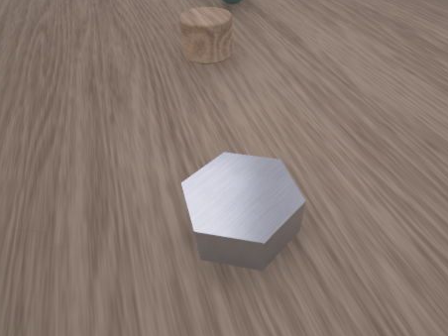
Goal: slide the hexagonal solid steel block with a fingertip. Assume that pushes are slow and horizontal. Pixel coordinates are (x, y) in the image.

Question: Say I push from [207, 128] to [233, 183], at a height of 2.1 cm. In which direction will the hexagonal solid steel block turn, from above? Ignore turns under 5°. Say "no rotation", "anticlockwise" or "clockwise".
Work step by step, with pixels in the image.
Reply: In the image, it goes mostly down.
The center of mass is at [242, 207]. Projected to the push's height, it's at [241, 197].
The push's line passes through the center of mass.
Pushing down, through the center of mass, slides it with almost no turn.
Answer: no rotation
